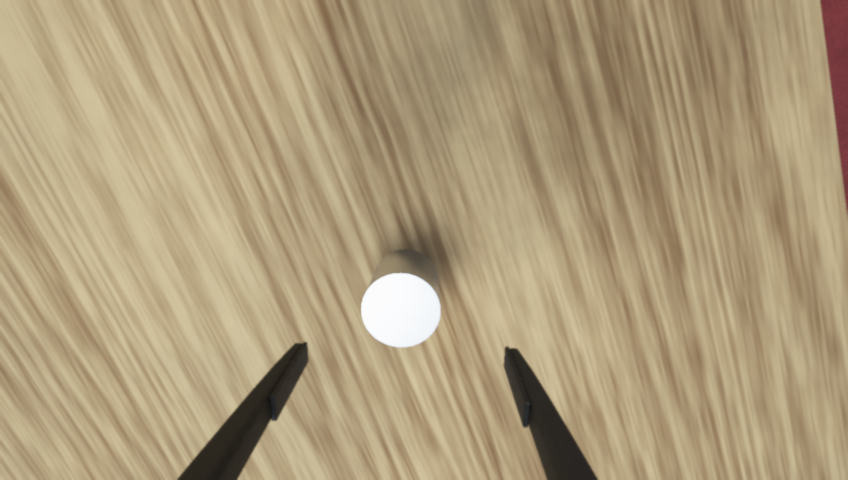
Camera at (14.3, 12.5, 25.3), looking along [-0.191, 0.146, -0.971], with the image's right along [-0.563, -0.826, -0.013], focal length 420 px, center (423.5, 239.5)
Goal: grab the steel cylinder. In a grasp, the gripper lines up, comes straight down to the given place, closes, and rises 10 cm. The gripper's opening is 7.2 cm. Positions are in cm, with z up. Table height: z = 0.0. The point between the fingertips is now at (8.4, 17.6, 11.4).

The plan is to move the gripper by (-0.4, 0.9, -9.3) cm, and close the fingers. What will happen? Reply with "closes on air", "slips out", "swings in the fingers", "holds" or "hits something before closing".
holds

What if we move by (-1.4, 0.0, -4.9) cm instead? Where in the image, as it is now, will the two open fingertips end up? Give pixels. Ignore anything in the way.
(353, 323) and (501, 326)

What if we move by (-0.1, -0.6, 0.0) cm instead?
(321, 344) and (518, 349)

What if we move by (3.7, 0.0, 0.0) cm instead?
(243, 272) and (448, 276)

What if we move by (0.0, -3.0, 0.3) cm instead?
(374, 313) and (580, 317)

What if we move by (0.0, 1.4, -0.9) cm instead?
(286, 358) and (468, 362)

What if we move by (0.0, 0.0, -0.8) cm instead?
(313, 341) and (500, 346)

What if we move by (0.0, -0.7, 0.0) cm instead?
(323, 341) and (520, 346)

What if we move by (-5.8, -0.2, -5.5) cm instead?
(409, 381) and (547, 384)
